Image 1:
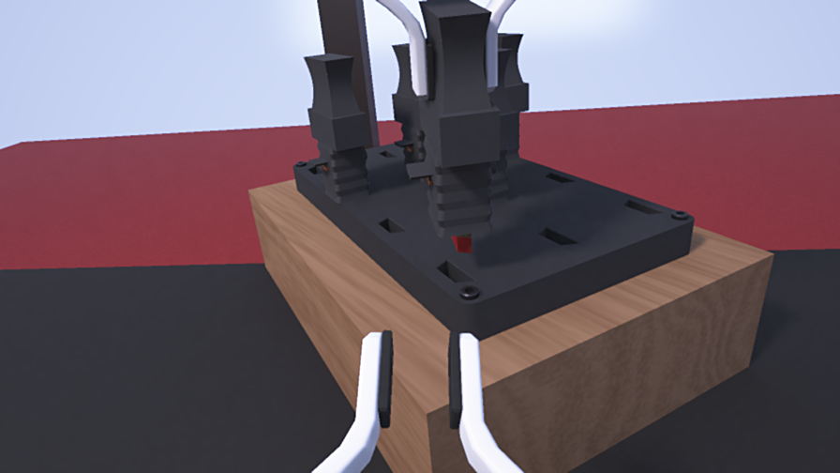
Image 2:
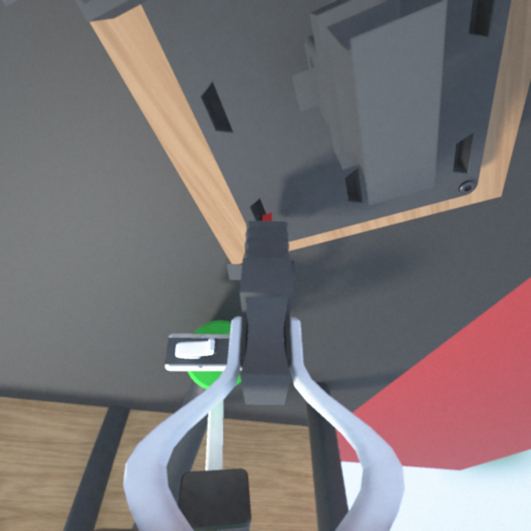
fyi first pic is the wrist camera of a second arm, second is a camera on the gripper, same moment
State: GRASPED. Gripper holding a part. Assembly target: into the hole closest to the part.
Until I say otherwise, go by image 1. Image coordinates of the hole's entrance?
(453, 272)

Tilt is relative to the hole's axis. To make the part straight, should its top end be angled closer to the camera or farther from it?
It should be angled farther from the camera.

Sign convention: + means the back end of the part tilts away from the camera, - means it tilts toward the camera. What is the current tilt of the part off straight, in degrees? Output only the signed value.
-7

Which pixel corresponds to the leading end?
(460, 242)

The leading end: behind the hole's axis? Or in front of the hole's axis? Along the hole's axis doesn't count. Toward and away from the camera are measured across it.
Behind

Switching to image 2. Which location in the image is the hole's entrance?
(260, 215)

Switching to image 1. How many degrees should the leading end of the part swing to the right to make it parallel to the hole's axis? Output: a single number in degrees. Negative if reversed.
1

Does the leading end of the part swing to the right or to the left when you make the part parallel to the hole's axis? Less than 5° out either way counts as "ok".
ok

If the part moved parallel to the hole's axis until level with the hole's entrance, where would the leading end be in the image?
(461, 268)

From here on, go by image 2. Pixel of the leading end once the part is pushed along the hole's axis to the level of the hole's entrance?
(267, 212)

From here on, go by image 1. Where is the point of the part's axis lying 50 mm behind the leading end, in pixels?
(455, 110)

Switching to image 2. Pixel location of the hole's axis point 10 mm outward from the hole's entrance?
(260, 226)

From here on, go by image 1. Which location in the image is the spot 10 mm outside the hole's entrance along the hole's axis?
(451, 248)

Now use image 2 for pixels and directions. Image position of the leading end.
(267, 224)

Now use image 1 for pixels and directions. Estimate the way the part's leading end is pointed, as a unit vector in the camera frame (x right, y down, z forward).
[0.07, 0.85, 0.52]

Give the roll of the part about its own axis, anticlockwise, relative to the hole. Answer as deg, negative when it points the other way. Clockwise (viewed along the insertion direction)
-19
